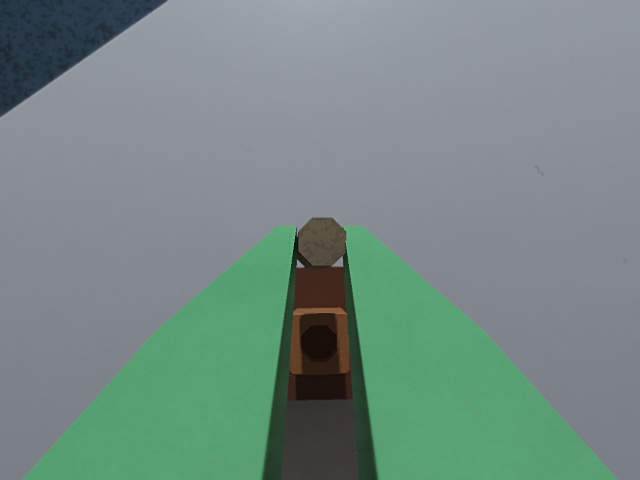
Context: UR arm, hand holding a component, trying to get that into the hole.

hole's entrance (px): x=319, y=343
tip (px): x=315, y=250
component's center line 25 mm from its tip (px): x=321, y=242
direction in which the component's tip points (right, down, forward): [-0.07, 0.10, 0.99]
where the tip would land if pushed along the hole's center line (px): x=315, y=253
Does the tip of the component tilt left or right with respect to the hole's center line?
left
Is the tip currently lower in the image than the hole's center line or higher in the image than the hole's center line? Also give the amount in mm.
higher, 28.1 mm
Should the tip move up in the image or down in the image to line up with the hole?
down
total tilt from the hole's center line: 4°
